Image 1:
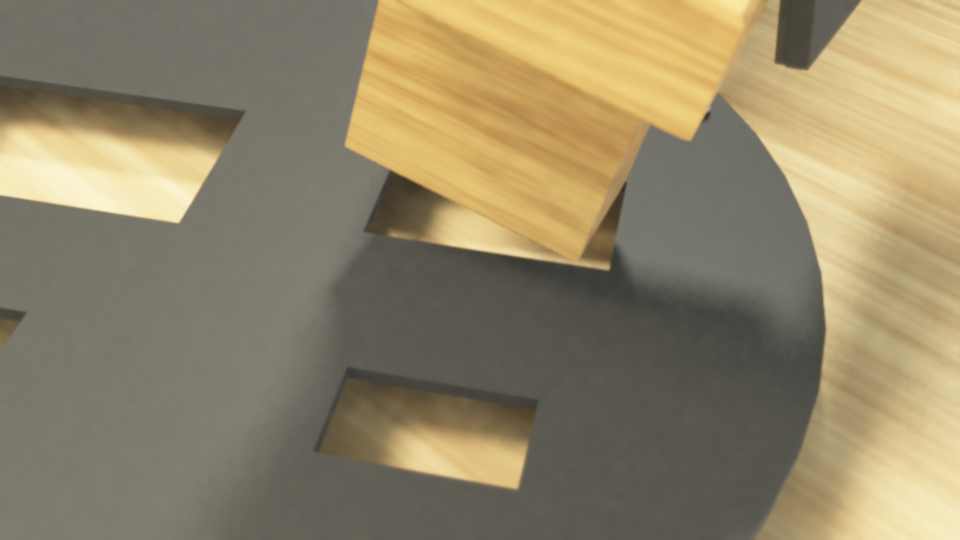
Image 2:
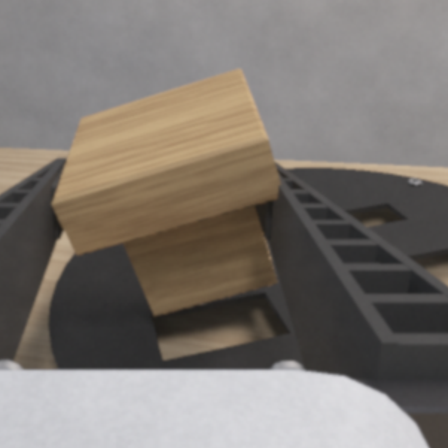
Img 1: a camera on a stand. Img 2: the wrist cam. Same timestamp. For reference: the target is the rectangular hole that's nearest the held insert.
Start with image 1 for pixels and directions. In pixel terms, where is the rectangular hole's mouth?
(498, 206)
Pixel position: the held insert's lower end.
(485, 171)
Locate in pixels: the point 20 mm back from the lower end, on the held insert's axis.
(518, 75)
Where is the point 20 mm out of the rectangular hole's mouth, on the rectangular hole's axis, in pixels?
(501, 112)
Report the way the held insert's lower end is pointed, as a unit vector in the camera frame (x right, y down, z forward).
[-0.25, 0.69, 0.68]
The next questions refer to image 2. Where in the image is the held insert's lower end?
(213, 280)
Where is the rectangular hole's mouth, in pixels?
(218, 323)
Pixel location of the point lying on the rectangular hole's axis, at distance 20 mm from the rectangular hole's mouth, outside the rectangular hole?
(214, 273)
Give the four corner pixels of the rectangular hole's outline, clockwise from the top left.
(150, 314), (265, 292), (290, 333), (163, 360)
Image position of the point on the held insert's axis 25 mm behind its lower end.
(192, 220)
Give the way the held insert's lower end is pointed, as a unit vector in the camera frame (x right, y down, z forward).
[0.30, 0.84, 0.44]
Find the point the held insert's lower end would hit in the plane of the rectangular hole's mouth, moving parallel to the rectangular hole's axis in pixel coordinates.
(215, 311)
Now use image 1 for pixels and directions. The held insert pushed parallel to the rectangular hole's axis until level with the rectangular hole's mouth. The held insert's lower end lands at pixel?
(484, 230)
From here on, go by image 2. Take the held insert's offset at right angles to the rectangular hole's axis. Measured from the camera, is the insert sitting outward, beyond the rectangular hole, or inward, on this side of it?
Outward
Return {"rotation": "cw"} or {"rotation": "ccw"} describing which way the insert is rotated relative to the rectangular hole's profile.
{"rotation": "cw"}
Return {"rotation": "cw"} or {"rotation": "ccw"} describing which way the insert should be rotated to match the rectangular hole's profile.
{"rotation": "ccw"}
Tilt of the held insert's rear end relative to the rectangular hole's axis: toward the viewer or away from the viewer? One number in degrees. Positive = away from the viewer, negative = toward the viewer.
-4
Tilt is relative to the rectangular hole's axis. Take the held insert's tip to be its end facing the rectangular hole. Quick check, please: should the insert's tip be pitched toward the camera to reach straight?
Yes
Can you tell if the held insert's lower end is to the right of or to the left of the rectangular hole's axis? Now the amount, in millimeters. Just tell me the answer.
0.6 mm left
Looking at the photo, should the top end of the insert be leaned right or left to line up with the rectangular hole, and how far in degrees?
Right, 13°
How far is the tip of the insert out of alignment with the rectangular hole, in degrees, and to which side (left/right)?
13 degrees, right
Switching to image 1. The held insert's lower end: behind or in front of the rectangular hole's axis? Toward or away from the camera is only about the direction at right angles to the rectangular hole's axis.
In front
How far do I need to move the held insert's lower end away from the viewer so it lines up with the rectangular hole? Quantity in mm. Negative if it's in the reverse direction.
6.6
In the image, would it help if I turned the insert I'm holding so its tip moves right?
Yes
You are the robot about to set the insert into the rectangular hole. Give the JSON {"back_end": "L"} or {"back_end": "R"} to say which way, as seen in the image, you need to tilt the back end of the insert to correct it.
{"back_end": "L"}
